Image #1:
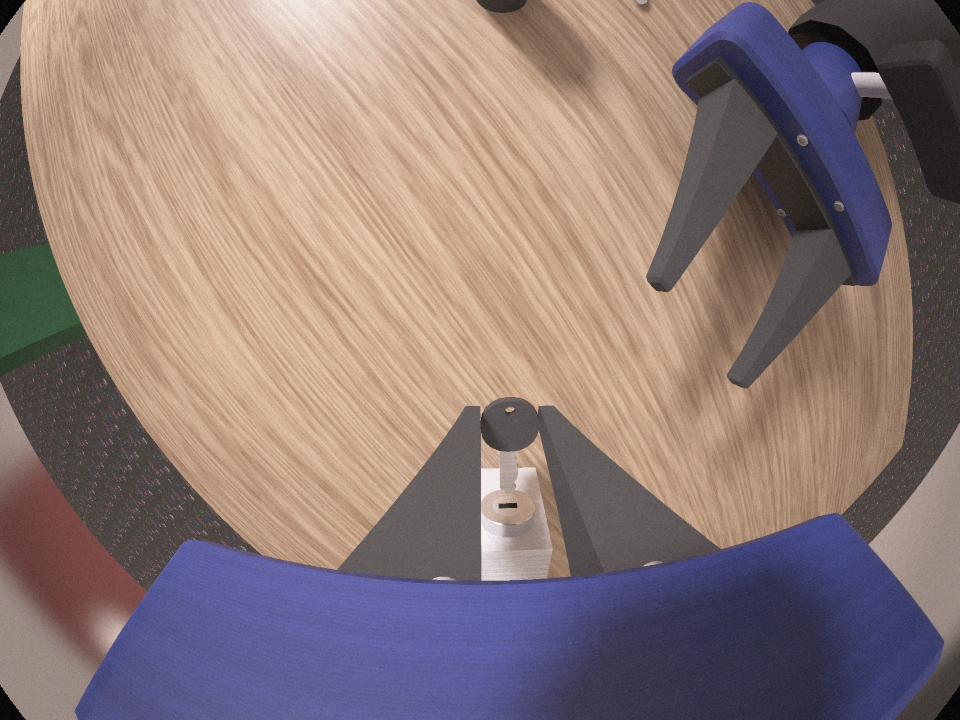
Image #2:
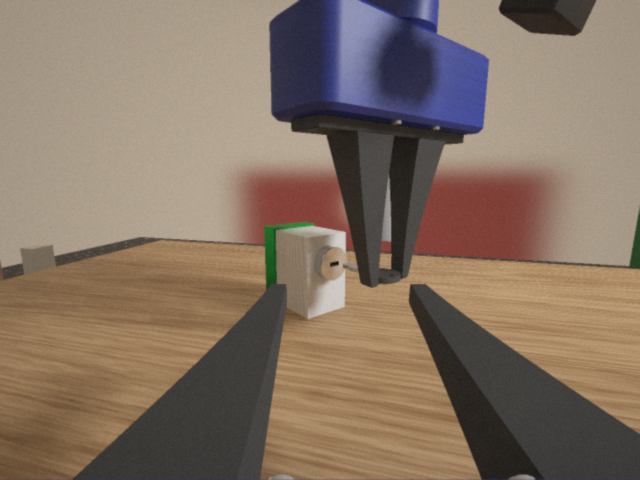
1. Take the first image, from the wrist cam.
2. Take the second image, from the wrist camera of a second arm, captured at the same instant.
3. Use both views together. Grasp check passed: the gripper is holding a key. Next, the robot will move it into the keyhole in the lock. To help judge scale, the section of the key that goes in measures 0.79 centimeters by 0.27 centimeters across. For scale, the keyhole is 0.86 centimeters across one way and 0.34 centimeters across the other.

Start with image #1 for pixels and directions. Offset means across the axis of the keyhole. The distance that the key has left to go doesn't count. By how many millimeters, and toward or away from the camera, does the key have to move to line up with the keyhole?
1.1 mm away from the camera.
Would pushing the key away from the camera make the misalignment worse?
No
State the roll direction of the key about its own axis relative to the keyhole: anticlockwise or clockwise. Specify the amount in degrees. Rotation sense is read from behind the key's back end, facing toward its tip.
0°
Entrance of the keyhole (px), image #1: (507, 505)
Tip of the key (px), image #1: (508, 491)
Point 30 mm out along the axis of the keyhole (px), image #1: (510, 452)
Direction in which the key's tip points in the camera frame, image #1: [0.03, 0.94, 0.34]
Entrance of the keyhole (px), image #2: (334, 263)
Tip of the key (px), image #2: (344, 265)
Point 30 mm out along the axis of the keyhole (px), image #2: (364, 272)
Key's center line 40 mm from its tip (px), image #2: (389, 277)
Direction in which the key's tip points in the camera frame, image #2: [-0.65, -0.14, 0.75]
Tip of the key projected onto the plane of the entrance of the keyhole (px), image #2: (334, 262)
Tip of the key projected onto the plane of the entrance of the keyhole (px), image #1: (507, 507)
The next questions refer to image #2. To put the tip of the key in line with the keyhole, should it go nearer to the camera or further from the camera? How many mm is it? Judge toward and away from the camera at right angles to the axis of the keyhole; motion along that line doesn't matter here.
Further, 0.3 mm
